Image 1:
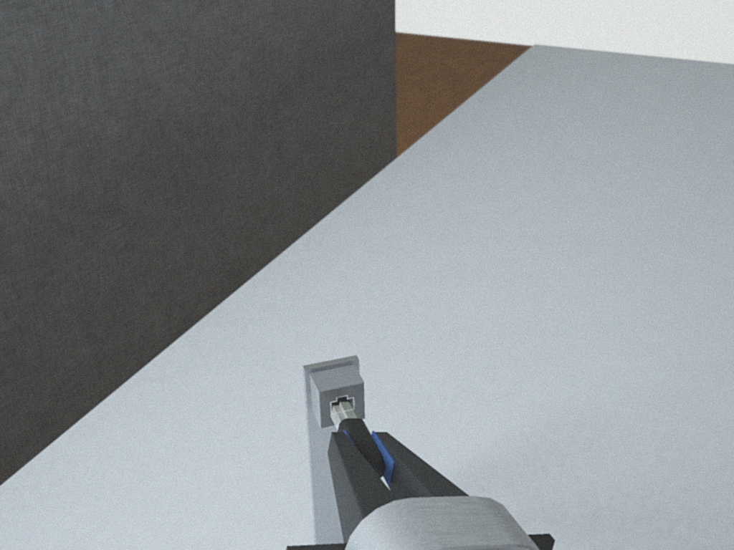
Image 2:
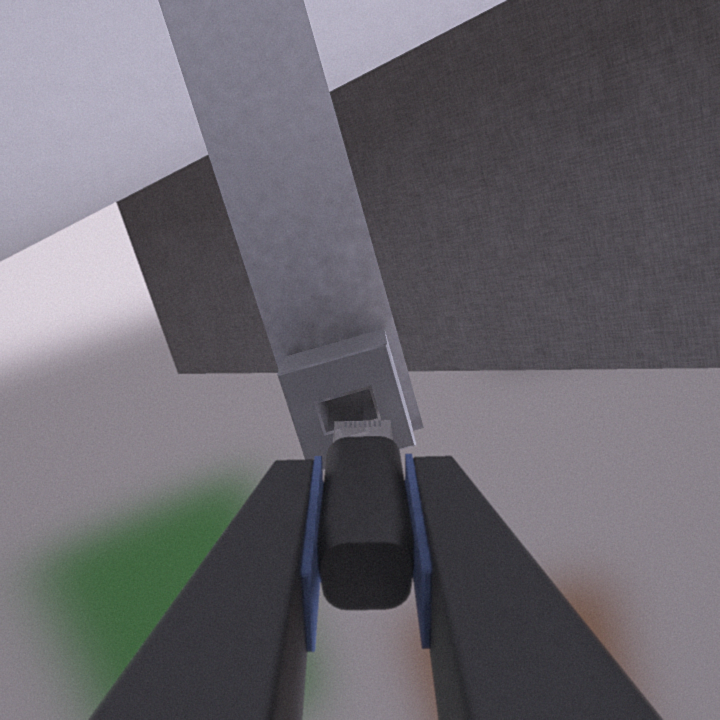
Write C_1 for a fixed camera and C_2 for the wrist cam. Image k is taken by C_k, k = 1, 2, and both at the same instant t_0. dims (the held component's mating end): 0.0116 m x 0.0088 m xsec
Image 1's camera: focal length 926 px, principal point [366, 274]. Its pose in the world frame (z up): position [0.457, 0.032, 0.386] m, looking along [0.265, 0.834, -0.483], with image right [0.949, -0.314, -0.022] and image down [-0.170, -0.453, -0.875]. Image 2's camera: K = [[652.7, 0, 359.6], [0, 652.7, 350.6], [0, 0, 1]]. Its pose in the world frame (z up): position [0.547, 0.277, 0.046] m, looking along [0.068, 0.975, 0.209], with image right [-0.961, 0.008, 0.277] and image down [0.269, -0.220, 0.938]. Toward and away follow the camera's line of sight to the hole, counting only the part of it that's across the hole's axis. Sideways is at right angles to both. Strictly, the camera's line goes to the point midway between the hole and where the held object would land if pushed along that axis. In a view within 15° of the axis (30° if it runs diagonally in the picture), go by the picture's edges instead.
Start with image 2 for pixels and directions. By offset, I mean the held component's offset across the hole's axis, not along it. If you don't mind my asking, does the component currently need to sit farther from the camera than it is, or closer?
closer
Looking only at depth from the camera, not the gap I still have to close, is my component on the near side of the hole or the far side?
It's on the far side.
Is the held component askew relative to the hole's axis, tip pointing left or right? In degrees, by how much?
0.4° left
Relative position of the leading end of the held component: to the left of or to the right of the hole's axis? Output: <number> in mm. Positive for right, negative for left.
+3.5
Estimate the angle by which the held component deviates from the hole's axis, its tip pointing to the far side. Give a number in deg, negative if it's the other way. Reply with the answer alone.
-1.3
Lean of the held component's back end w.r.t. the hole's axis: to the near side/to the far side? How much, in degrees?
1.3° to the far side
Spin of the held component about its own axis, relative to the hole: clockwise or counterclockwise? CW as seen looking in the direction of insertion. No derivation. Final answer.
clockwise
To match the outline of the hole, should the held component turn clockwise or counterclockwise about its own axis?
counterclockwise
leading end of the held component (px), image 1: [342, 410]
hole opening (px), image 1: [342, 405]
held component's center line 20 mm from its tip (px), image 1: [353, 432]
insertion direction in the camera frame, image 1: [-0.31, -0.45, 0.84]
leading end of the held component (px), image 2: [362, 435]
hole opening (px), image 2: [347, 410]
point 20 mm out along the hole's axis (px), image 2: [345, 442]
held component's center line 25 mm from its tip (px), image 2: [364, 488]
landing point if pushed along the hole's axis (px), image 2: [362, 421]
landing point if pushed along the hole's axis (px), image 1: [337, 401]
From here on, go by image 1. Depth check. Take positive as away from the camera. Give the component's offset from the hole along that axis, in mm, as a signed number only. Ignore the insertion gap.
-4.1
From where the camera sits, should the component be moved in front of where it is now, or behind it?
behind
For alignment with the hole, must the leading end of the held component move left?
no
